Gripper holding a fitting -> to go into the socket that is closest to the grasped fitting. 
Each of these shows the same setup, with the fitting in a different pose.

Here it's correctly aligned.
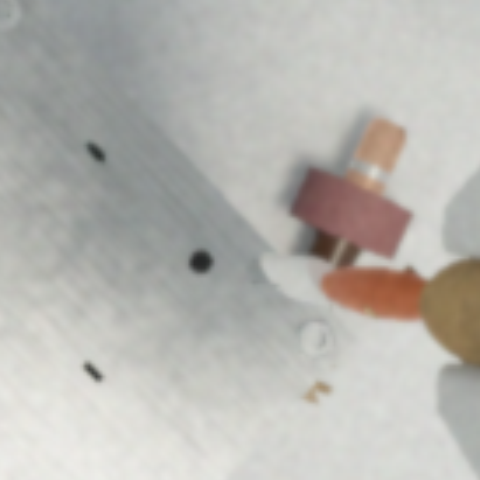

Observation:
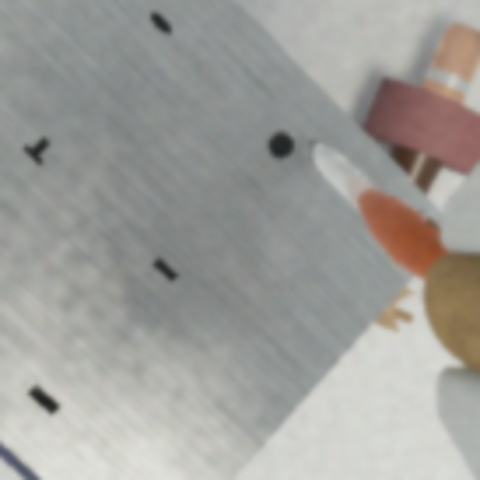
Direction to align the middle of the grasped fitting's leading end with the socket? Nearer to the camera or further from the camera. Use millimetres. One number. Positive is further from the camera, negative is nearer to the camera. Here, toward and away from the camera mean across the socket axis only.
-3.5
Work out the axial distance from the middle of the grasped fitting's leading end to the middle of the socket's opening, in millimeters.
4.6

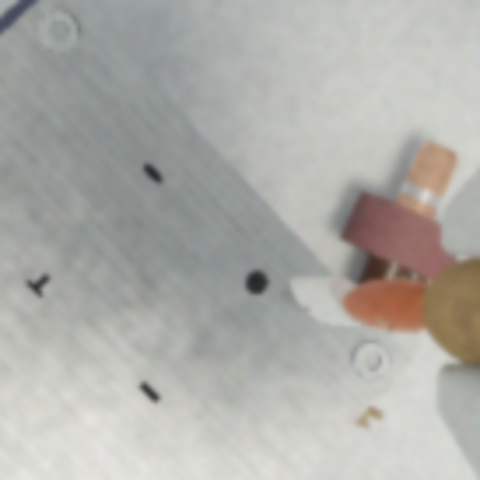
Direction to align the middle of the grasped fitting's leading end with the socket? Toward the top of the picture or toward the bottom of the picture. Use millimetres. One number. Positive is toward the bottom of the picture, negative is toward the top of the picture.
-1.1
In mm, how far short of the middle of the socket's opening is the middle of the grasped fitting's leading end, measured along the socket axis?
Can't tell exactly when looking along the axis: roughly 19 to 45 mm. A look from the side would help.

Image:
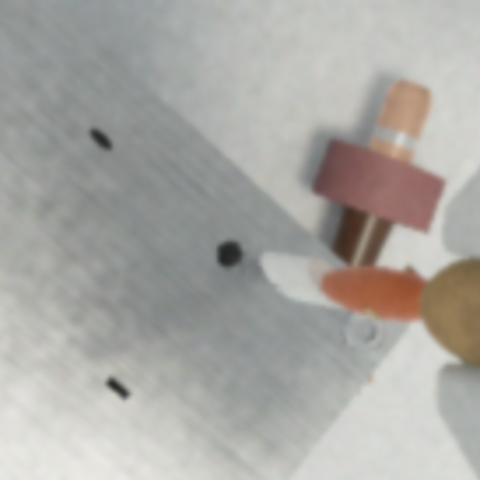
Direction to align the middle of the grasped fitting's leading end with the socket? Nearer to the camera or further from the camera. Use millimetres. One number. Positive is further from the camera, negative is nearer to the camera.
-3.7
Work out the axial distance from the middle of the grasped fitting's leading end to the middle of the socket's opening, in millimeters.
1.9

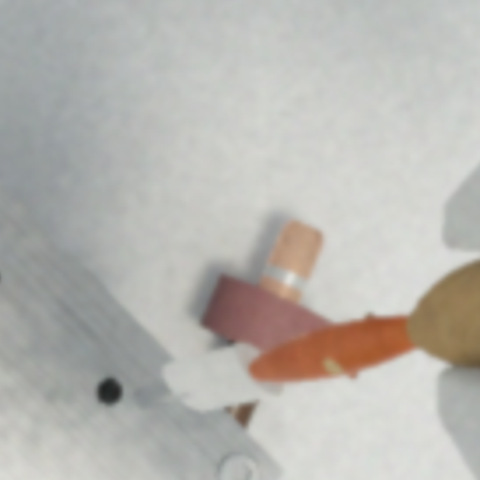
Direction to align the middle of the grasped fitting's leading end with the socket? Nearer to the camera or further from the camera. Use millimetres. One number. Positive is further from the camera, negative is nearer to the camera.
-1.6
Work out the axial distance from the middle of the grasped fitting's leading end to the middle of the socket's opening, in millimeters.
12.4

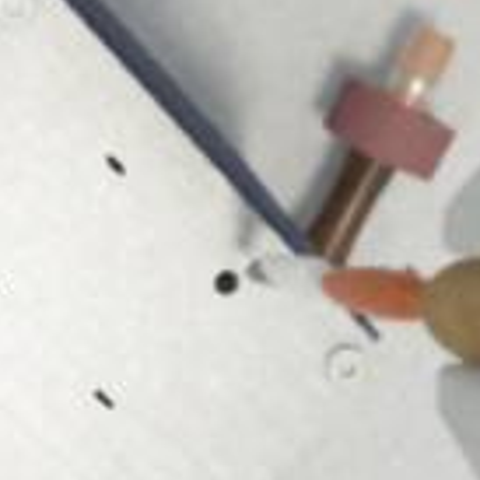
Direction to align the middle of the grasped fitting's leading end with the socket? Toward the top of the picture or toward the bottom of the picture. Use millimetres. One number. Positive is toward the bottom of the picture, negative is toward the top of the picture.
3.7
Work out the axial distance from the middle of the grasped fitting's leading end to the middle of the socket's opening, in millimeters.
8.6
